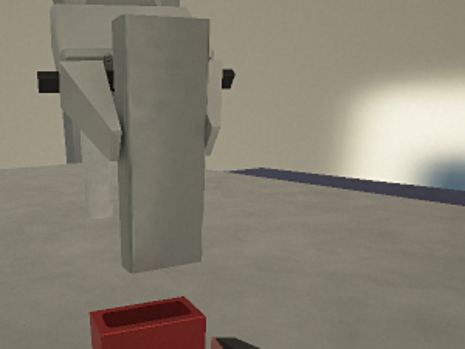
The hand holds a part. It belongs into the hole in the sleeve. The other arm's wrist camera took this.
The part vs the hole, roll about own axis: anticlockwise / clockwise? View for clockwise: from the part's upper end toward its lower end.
anticlockwise

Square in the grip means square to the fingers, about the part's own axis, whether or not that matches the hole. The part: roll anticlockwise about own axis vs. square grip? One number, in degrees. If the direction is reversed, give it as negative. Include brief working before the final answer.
Across its lower end, its midline runs from (125, 269) to (196, 257)
Square in the fingers, that would run from (123, 267) to (198, 258)
So it's rolled about 9° anticlockwise
=> 9

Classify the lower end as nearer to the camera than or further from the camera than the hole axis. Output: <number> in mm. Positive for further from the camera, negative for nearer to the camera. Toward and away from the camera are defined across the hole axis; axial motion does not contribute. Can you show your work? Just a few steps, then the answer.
Lower end at (161, 263), hole at (146, 313)
Gap along the axis ≈ 15.8 mm
Pushed straight in, it lands at (162, 290)
Its miss has a component of 22.7 px further from the camera
Scale that way ≈ 0.85 px/mm
Offset = 22.7 / 0.85 = 26.7 mm
=> 26.7

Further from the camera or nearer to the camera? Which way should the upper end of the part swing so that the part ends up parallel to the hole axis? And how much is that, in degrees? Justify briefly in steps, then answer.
If it were straight, the part would be seen about 70° from end-on
It's seen about 70° from end-on
Its upper end leans 70 - 70 = 0°
=> 0°

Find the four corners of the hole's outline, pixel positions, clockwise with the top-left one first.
(99, 313), (180, 300), (193, 313), (107, 328)

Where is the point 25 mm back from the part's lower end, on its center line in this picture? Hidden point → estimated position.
(161, 215)
